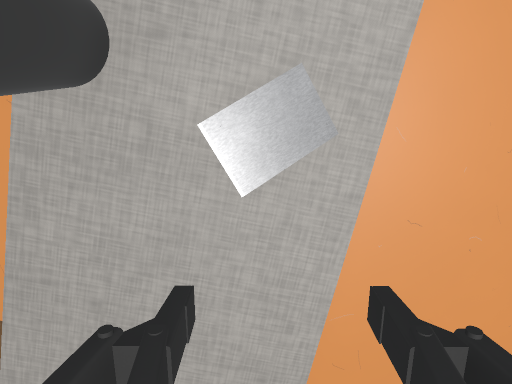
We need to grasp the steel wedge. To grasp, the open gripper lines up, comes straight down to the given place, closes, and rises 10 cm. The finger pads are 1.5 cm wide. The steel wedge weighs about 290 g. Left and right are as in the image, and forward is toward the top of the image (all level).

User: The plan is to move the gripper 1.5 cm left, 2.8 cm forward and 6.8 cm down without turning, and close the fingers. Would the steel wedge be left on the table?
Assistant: Yes.

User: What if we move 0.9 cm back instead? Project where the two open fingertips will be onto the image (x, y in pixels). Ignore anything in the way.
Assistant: (195, 323) and (366, 323)

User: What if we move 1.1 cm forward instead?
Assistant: (193, 278) and (370, 279)

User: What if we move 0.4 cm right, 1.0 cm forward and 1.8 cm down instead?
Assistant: (208, 259) and (365, 260)

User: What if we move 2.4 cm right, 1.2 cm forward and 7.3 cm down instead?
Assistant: (255, 215) and (371, 216)

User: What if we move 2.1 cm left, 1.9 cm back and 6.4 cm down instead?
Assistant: (180, 270) and (297, 270)
